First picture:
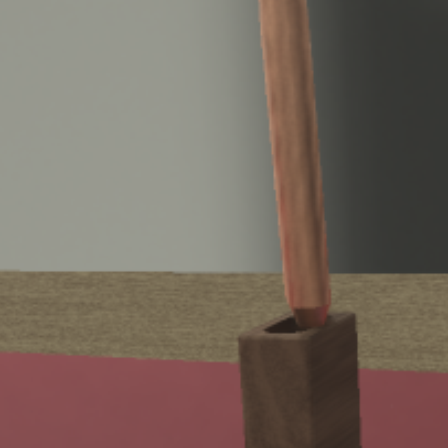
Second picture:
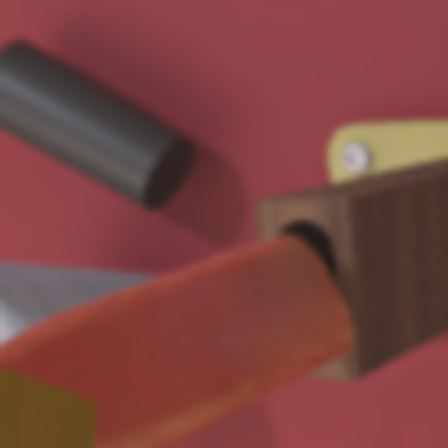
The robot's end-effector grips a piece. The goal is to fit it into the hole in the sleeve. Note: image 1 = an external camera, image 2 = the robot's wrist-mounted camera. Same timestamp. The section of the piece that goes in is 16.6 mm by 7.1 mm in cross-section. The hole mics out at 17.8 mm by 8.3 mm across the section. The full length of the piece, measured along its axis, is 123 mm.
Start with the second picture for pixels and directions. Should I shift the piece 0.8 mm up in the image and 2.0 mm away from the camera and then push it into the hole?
No. Turn the piece 27° clockwise, as seen from its rear end. Then make that move, and slide it straight in.

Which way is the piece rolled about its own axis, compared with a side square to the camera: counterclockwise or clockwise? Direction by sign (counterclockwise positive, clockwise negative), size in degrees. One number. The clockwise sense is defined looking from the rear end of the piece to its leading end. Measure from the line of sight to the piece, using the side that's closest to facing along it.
6
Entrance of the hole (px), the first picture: (298, 323)
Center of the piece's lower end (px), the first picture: (309, 322)
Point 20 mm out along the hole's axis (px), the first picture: (292, 205)
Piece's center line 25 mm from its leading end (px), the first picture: (296, 173)
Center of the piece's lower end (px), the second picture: (321, 291)
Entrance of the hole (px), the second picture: (307, 289)
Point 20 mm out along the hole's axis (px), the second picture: (228, 319)
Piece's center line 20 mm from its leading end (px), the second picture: (240, 326)
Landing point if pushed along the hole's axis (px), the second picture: (322, 290)
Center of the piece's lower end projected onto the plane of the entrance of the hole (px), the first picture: (309, 323)
